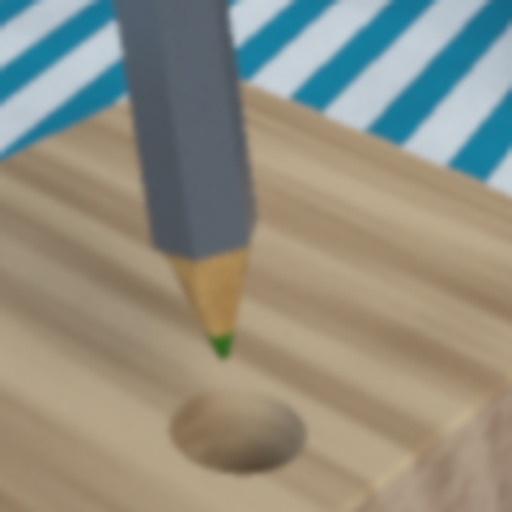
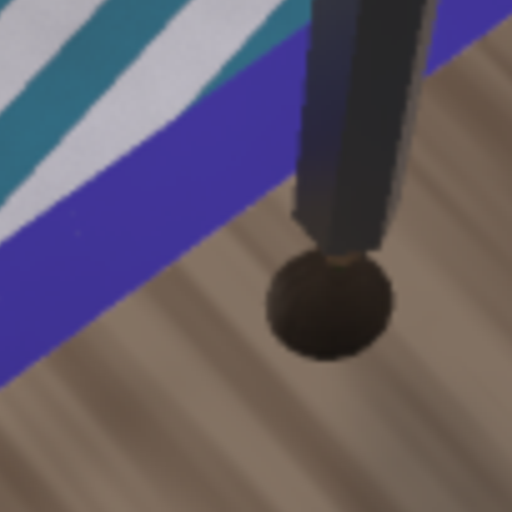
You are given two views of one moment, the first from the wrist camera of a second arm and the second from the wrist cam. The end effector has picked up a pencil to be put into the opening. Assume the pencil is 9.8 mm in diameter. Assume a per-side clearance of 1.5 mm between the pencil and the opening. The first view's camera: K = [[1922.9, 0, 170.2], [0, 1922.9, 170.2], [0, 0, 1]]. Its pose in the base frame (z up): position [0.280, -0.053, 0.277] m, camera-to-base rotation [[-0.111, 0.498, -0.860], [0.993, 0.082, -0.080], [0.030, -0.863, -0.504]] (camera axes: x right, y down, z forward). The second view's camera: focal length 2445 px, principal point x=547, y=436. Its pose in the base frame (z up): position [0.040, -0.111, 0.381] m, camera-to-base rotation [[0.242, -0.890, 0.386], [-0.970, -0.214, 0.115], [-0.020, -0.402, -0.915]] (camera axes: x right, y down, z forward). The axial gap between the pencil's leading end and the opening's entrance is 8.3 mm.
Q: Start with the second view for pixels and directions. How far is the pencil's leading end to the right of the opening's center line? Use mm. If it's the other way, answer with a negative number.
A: +1.6

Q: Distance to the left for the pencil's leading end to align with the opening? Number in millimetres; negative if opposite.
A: +1.6

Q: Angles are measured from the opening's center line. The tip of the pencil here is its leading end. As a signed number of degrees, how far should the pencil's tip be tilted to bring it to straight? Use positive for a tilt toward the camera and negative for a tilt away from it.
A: +7.0°

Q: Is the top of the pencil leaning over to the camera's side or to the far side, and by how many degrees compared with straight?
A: To the camera's side, 7.0 degrees.

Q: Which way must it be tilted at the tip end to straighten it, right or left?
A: right

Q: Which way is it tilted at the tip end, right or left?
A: left
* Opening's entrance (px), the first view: x=237, y=430
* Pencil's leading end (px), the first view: x=223, y=357
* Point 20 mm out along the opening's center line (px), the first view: x=249, y=247
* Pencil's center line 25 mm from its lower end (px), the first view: x=186, y=106
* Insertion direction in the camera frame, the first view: [-0.03, 0.86, 0.50]
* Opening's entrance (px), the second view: x=329, y=303
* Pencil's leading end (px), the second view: x=338, y=264
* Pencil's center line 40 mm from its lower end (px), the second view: x=365, y=72
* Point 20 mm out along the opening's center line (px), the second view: x=306, y=203
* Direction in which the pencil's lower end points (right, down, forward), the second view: [-0.14, 0.32, 0.94]
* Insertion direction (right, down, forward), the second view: [0.02, 0.40, 0.92]
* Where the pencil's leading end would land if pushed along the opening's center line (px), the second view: x=346, y=304
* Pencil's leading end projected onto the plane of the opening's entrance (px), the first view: x=219, y=430

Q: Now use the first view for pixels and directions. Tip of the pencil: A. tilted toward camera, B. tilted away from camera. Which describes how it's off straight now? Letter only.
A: A

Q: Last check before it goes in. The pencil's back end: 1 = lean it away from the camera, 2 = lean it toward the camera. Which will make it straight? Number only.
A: 2
